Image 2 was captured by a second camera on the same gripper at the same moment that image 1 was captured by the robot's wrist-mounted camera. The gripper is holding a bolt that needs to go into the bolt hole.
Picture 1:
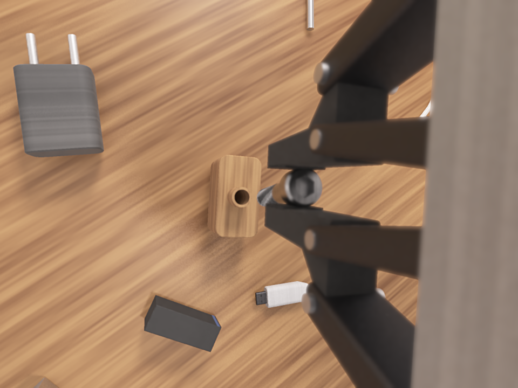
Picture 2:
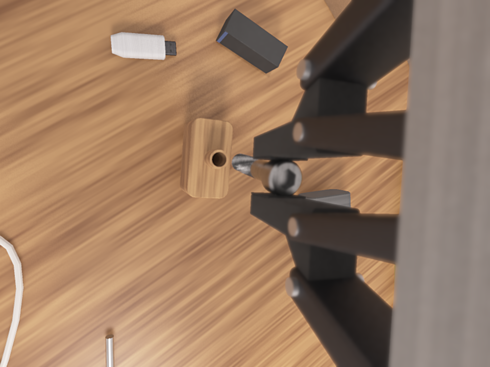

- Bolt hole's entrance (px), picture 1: (241, 197)
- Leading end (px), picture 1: (265, 197)
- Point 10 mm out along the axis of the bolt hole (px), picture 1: (247, 197)
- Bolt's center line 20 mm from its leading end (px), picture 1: (280, 193)
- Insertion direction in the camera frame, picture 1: [-0.31, -0.01, 0.95]
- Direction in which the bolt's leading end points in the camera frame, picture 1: [-0.28, 0.08, 0.96]
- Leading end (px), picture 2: (239, 162)
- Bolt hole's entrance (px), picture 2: (219, 159)
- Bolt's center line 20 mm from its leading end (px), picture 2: (257, 168)
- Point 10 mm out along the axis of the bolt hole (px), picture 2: (224, 160)
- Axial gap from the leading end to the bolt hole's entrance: 37 mm
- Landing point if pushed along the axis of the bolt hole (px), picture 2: (217, 159)
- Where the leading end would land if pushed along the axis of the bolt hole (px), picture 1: (243, 197)

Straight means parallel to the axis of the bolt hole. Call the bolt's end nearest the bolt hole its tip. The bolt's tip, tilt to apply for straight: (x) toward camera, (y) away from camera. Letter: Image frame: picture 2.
y

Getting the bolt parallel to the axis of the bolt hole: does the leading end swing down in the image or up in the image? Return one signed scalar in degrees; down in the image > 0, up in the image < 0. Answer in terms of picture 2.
+5

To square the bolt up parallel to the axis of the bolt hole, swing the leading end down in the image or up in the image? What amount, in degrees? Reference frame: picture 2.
5° down
